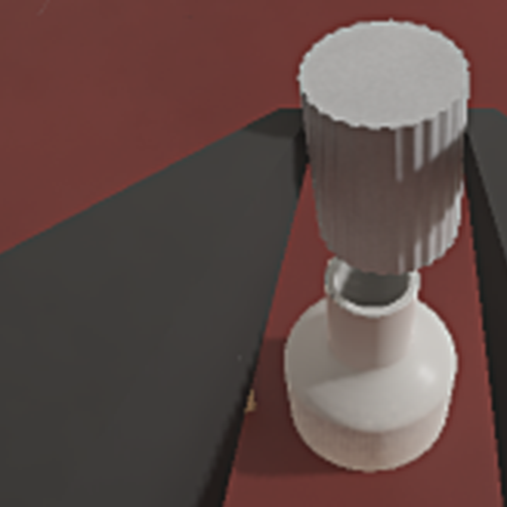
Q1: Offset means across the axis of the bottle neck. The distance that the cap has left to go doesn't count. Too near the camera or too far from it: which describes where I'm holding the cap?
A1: Too far from it.
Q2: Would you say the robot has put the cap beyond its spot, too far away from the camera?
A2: Yes
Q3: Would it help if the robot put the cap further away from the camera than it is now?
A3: No
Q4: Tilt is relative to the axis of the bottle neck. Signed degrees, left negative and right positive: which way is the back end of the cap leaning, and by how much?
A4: -3.2°
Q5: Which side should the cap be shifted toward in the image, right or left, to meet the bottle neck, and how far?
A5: Left, 2 mm
